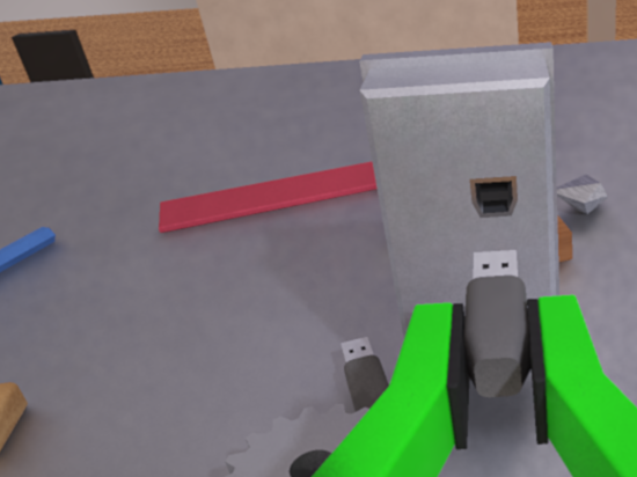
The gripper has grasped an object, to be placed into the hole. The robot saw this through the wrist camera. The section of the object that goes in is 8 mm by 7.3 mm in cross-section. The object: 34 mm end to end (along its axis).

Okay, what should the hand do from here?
It's lined up and straight, so push it straight in.
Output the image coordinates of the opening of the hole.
(494, 197)
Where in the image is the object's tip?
(496, 267)
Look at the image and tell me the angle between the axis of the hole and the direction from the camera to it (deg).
24.8°
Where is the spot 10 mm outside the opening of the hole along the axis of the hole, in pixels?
(495, 216)
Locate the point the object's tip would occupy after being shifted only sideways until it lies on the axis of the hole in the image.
(496, 267)
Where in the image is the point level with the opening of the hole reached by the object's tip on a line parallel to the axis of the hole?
(494, 197)
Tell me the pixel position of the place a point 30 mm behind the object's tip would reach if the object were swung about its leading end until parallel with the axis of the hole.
(498, 363)
